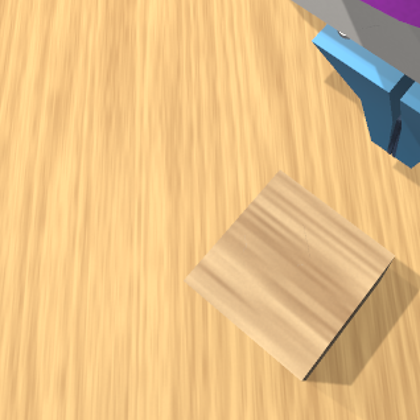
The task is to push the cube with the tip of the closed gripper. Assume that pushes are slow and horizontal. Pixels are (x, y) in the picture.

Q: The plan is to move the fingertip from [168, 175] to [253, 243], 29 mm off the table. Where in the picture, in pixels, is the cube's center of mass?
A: [293, 281]

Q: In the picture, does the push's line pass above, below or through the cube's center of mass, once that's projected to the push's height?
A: Through it

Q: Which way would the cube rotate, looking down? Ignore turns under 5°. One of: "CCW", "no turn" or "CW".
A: no turn
